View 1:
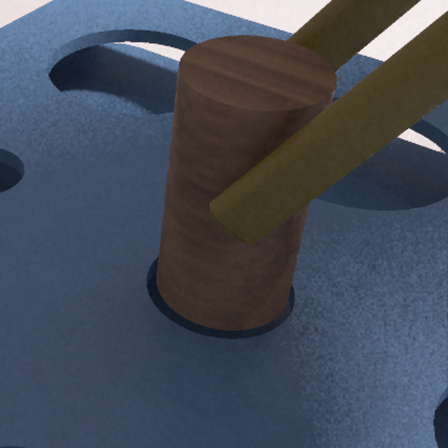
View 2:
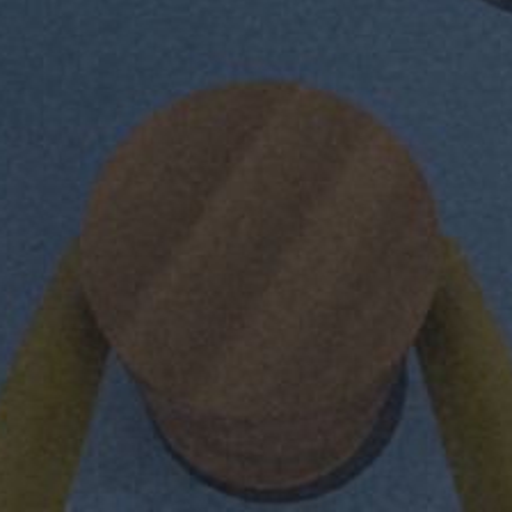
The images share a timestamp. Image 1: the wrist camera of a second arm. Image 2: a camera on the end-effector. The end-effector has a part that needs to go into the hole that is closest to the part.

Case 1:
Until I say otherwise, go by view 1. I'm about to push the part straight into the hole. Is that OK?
Yes. It's lined up and straight, so guide it straight in.
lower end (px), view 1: (221, 283)
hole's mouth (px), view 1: (219, 286)
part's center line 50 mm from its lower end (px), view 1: (255, 77)
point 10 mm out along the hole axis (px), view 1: (225, 250)
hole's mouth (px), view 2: (274, 374)
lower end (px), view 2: (266, 373)
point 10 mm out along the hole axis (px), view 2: (275, 357)
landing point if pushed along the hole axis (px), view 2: (266, 376)
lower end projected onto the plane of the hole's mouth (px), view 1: (220, 289)
